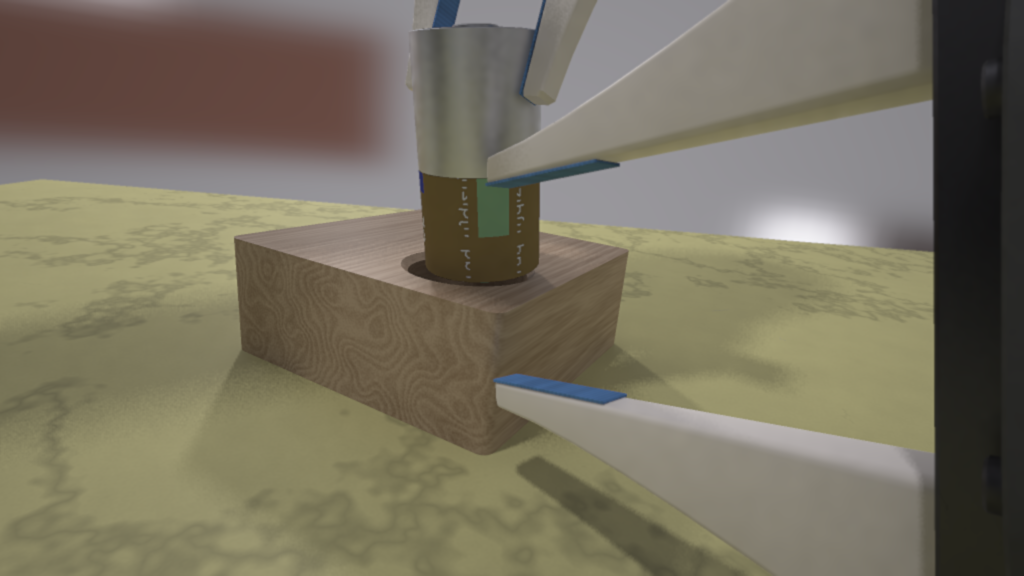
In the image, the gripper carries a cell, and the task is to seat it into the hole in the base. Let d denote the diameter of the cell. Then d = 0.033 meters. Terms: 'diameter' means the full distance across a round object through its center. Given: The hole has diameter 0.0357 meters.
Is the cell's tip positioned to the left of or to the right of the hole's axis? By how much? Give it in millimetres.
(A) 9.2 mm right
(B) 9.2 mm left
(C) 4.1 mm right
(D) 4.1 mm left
C
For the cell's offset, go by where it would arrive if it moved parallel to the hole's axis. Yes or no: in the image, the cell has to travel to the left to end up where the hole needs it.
Yes
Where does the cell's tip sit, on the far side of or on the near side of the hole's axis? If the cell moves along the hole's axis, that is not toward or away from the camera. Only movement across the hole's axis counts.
near side
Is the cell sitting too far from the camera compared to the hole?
No
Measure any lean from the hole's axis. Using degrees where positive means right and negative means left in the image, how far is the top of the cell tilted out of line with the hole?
-6°
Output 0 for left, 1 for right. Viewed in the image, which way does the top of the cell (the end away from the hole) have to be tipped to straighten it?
1
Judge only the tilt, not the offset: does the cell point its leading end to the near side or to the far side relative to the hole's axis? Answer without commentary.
far side
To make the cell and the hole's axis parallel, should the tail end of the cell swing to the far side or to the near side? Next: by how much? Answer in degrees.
far side, 5°
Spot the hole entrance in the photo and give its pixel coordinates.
(468, 265)
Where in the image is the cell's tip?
(482, 262)
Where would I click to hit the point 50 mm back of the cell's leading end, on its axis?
(477, 78)
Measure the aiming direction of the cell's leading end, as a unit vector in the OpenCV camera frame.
[0.01, 0.92, 0.38]
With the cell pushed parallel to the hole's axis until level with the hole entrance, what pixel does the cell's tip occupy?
(482, 269)
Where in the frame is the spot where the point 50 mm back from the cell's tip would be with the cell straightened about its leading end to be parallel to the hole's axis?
(496, 79)
